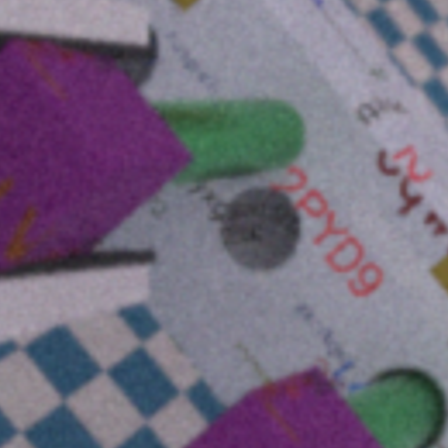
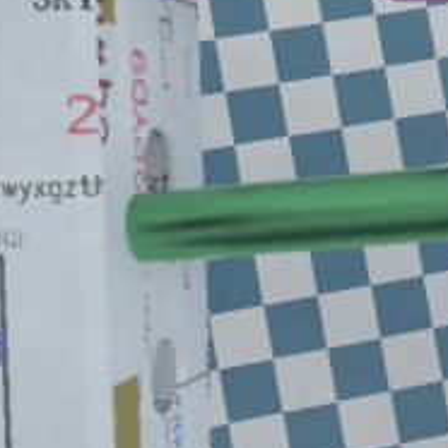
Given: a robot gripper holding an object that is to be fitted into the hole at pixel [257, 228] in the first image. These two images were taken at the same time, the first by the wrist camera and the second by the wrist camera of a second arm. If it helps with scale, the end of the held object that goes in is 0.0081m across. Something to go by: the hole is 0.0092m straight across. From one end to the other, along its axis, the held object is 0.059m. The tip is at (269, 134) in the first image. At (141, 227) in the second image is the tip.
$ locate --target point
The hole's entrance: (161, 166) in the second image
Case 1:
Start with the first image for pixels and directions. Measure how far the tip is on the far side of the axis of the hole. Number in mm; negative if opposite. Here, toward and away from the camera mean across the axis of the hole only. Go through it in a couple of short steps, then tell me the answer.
The first image: tip at (269, 134), hole at (257, 228)
The second image: tip at (141, 227), hole at (161, 166)
Let g be the gap along the axis, d the offset away from the first image's camera, and s the offset downward in the first image
s ≈ -10.1 mm
In the first image it looks -2.2 mm out along the axis: 0.38 g + 0.92 d + 0.07 s = -2.2
In the second image it looks -2.4 mm out along the axis: 0.93 g + 0.3 d + 0.23 s = -2.4
Solving: g = 0.5 mm, d = -1.8 mm
Final answer: -1.8
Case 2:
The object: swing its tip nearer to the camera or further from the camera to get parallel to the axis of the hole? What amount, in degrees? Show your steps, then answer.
If it were straight, the object would be seen about 22° from end-on
It's seen about 19° from end-on
Its rear end leans 22 - 19 = 3° nearer to the camera, so its tip points further from the camera
Final answer: Nearer, 3°
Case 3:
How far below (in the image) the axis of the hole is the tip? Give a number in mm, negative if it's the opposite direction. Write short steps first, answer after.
Tip at (269, 134), hole at (257, 228)
Gap along the axis ≈ 0.4 mm
Pushed straight in, it lands at (270, 134)
Its miss has a component of 93.2 px toward the top of the picture
Scale that way ≈ 9.2 px/mm
Offset = 93.2 / 9.2 = 10.1 mm
Final answer: -10.1
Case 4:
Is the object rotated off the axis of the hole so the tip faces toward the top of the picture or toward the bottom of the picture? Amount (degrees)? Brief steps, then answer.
Tip at (269, 134)
50 mm back along its center line: (57, 153)
If it were straight, that would be at (21, 128)
The difference has a component of 26.7 px toward the bottom of the picture
At about 12.79 px/mm, that's 26.7 / 12.79 = 2.1 mm
Its rear end leans asin(2.1 / 50) = 2° that way, so its tip points toward the top of the picture
Final answer: Up, 2°
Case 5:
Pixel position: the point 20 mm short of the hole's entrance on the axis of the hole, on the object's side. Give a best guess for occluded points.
(176, 238)
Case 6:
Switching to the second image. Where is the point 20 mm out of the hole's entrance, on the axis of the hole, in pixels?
(323, 163)
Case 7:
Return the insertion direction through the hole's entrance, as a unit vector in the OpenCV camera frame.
[-0.99, 0.01, 0.16]
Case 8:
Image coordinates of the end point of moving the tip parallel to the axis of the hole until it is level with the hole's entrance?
(137, 227)
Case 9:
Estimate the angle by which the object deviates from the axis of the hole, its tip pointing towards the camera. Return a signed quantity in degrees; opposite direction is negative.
-1
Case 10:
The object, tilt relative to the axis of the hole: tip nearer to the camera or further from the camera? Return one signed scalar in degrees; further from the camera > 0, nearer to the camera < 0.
+1
